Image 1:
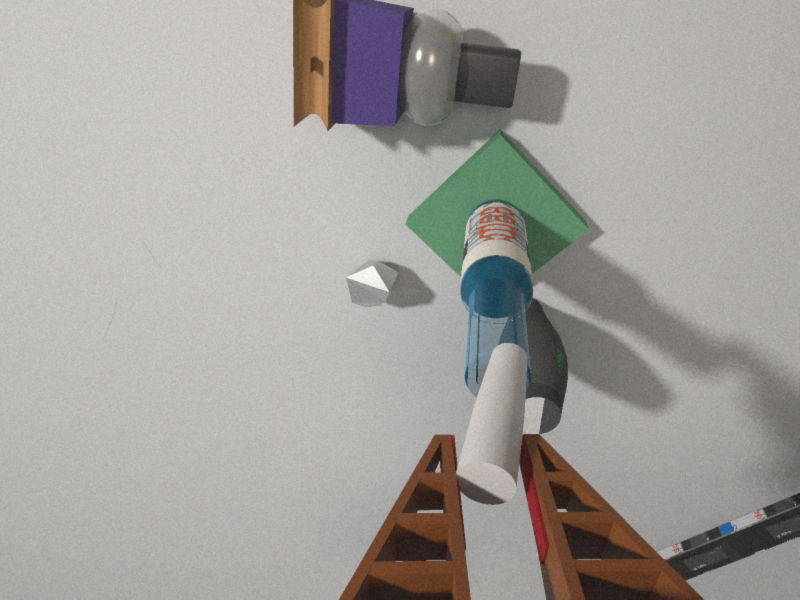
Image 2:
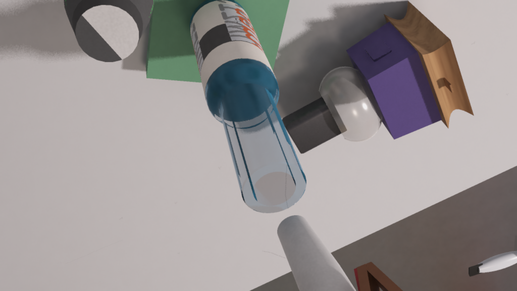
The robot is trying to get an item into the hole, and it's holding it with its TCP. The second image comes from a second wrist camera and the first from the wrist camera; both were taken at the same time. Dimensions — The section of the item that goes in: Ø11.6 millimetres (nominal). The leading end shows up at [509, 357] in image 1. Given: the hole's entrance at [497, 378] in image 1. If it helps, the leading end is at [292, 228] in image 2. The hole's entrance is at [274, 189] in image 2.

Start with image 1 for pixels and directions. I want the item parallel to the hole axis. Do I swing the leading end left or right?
Left
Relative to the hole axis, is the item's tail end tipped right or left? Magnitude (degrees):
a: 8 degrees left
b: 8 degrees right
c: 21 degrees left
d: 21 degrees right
a
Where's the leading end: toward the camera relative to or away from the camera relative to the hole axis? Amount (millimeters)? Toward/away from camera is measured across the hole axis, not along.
Toward, 10.8 mm
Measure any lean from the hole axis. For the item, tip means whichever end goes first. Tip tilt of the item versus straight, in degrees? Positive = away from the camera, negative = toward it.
-3°
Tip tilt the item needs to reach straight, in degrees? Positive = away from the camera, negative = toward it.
+3°
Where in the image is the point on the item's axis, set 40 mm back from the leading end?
[486, 479]
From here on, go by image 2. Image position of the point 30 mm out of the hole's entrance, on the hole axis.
[302, 273]
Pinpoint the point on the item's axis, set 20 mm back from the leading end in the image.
[318, 276]
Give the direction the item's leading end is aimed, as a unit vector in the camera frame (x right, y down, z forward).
[-0.27, -0.46, 0.85]
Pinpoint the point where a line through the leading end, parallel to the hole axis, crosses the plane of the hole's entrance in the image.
[288, 215]
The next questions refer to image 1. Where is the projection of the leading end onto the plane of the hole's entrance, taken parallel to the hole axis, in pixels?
[508, 345]
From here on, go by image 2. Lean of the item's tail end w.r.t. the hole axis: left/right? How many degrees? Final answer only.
Right, 6 degrees
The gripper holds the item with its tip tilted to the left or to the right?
The tip is tilted to the left.
